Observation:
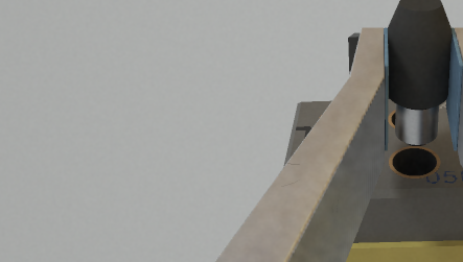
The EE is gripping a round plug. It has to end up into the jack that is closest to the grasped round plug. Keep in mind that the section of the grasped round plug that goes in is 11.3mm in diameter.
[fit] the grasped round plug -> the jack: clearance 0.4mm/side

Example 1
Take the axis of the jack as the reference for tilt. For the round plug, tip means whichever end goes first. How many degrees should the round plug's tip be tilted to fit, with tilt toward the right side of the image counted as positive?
2°
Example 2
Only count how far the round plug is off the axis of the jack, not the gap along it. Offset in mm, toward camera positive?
-1.7 mm
